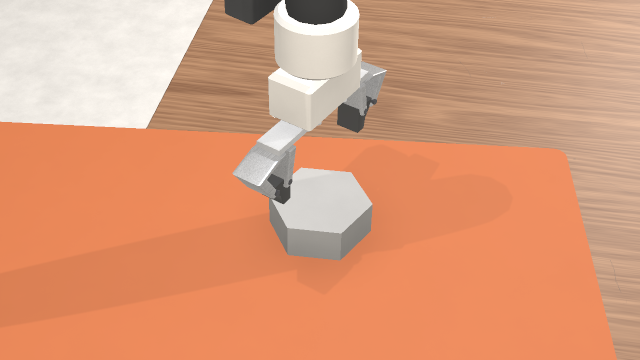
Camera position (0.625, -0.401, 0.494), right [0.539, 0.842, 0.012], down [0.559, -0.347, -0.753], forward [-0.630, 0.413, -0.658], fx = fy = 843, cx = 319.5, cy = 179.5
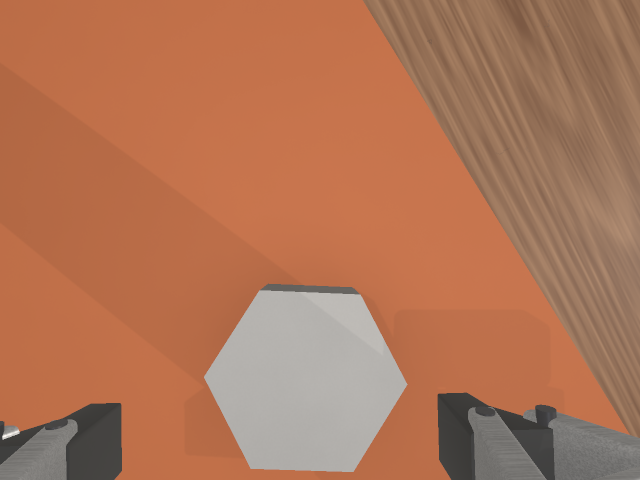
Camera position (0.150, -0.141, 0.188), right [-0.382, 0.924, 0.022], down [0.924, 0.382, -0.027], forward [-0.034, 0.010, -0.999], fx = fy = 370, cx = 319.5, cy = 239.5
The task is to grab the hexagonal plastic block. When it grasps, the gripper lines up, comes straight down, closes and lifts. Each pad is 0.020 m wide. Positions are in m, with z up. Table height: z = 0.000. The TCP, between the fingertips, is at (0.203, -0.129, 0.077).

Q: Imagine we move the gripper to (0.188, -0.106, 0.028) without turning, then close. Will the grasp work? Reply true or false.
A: false

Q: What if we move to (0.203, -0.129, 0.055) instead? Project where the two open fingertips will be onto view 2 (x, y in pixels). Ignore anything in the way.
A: (154, 405) and (416, 397)

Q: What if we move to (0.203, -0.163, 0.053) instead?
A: (66, 367) and (328, 360)
